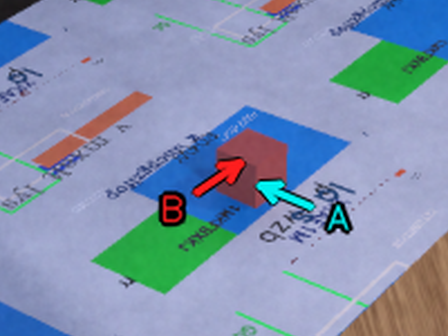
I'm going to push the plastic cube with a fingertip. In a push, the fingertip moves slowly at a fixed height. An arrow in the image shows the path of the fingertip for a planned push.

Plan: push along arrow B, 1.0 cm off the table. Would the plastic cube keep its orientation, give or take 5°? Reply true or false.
false

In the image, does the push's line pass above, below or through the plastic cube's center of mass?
Above it

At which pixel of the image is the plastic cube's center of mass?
(251, 168)

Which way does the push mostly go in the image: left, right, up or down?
right
